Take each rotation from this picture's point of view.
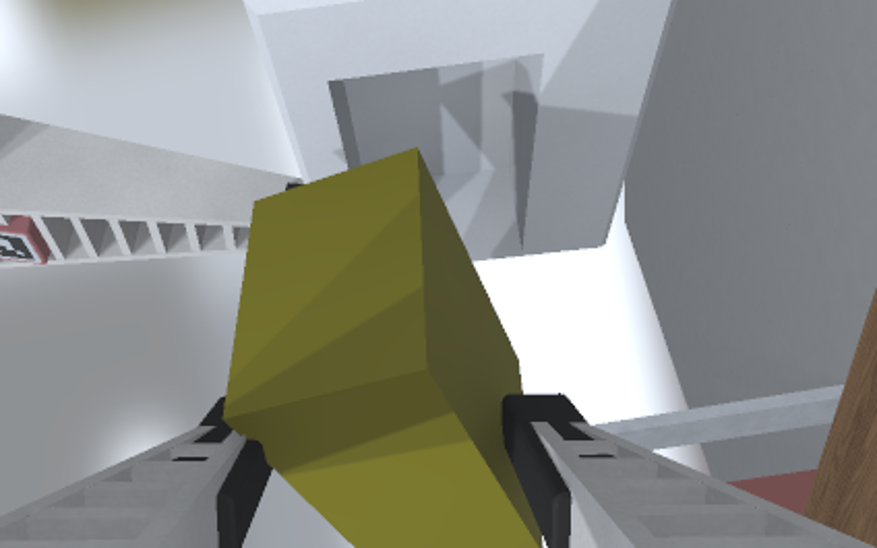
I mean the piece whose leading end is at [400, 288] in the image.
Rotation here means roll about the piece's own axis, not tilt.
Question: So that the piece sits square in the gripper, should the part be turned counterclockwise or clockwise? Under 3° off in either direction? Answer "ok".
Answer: Clockwise
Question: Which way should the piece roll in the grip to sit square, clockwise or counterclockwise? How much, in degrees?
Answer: Clockwise, 21.8°
